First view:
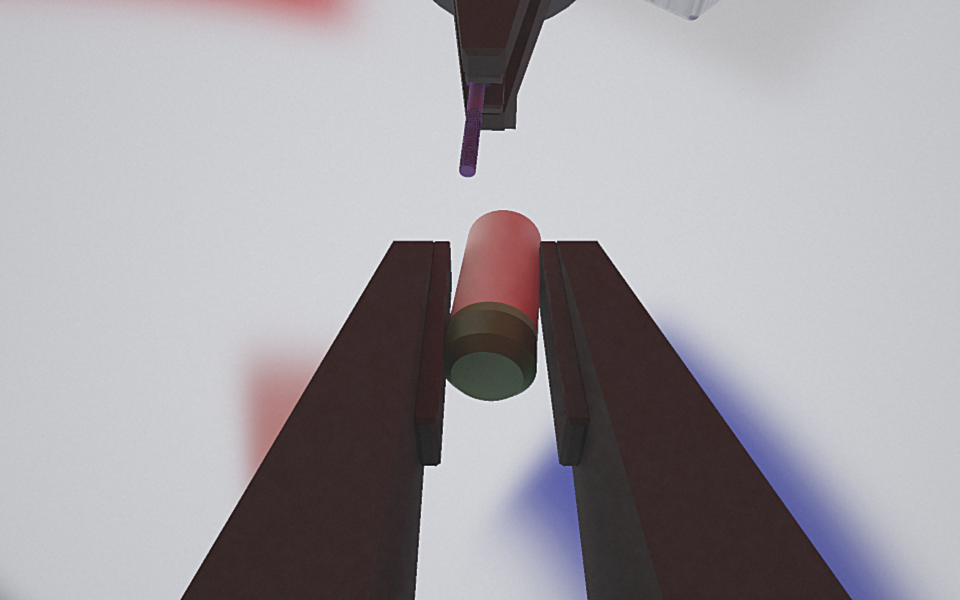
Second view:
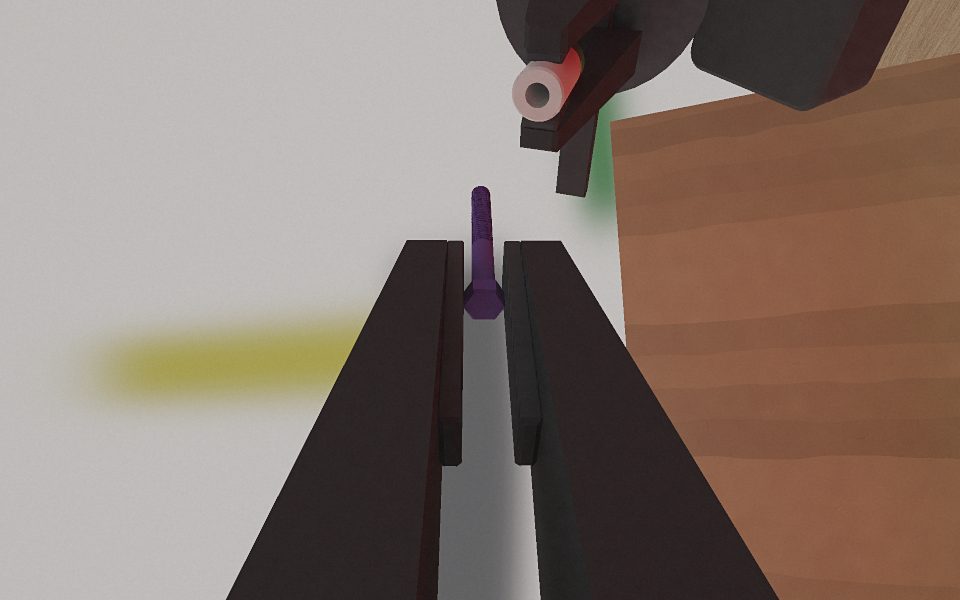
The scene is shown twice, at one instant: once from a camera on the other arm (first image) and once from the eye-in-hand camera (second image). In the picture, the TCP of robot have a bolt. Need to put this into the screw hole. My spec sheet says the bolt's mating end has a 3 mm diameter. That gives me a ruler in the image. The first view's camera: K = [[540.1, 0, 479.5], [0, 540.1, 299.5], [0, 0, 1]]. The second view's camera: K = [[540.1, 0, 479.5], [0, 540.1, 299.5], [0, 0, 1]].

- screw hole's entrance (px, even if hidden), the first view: x=504, y=240
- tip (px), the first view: x=467, y=171
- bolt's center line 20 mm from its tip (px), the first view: x=476, y=94
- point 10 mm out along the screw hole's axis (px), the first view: x=509, y=202
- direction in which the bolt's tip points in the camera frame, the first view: [-0.08, 0.85, -0.52]
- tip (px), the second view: x=480, y=193
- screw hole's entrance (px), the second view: x=537, y=95
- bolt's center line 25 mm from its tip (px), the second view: x=483, y=297
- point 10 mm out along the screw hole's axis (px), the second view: x=523, y=114
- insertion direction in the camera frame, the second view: [0.30, -0.59, 0.75]
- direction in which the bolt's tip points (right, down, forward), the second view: [-0.01, -0.64, 0.76]
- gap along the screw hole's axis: 24.1 mm
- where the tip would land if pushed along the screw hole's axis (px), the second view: x=519, y=136
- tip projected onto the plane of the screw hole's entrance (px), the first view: x=445, y=253
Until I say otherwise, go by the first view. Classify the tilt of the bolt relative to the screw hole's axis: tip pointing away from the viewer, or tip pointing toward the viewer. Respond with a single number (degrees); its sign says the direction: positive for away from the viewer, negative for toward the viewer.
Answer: 18
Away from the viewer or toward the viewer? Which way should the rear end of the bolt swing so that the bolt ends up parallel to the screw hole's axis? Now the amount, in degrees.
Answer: away, 18 degrees
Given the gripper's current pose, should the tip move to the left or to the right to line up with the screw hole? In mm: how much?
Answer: right, 7.4 mm
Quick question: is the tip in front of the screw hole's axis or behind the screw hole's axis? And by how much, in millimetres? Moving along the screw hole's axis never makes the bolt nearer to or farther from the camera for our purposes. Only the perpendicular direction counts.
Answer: behind, 4.1 mm
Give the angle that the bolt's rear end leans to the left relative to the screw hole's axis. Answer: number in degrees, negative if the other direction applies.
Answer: 5
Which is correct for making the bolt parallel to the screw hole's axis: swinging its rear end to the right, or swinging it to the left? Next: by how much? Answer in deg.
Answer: right, 5 degrees
